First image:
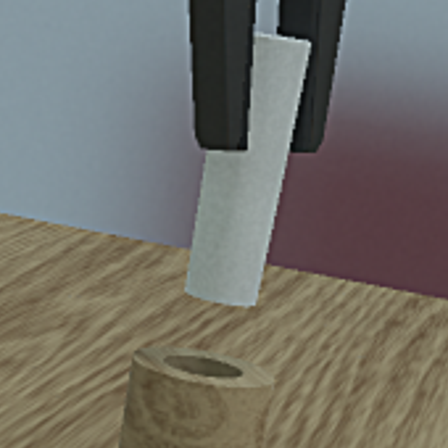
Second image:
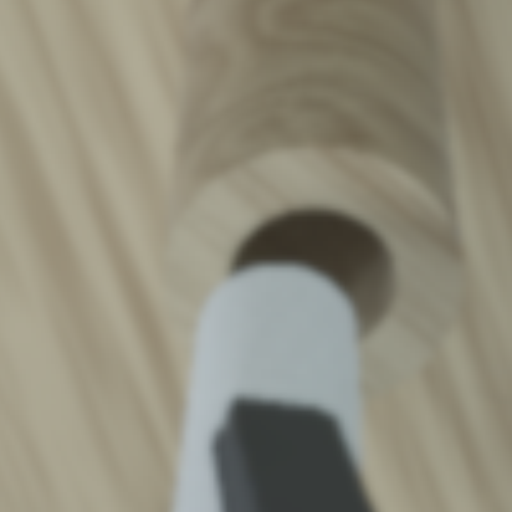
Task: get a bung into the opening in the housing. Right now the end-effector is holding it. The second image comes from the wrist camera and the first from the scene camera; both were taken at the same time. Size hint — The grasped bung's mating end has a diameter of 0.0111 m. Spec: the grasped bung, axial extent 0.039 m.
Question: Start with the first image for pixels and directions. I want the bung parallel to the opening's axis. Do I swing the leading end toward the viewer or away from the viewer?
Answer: Away
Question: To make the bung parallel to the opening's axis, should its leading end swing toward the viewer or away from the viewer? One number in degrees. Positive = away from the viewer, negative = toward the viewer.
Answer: +2
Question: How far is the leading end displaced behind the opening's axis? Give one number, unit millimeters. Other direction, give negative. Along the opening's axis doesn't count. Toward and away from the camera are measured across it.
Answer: -3.4
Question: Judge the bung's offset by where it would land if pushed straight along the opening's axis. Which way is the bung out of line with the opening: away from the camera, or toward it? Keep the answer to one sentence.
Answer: It is out of line toward the camera.
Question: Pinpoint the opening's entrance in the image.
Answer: (203, 366)
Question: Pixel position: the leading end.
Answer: (220, 297)
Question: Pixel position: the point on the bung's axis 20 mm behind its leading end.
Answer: (244, 164)
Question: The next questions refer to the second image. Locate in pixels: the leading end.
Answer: (276, 333)
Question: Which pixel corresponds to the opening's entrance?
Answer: (312, 282)
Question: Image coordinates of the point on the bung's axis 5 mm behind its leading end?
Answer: (275, 374)
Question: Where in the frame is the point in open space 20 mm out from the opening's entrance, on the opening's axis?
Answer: (312, 434)
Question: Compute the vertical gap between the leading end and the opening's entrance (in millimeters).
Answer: 11.6
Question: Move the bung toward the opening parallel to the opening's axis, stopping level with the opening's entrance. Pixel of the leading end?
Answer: (278, 249)
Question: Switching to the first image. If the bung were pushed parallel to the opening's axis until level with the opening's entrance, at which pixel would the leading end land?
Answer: (208, 372)
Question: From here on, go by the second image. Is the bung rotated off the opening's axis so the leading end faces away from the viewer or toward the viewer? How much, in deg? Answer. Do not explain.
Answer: 2° toward
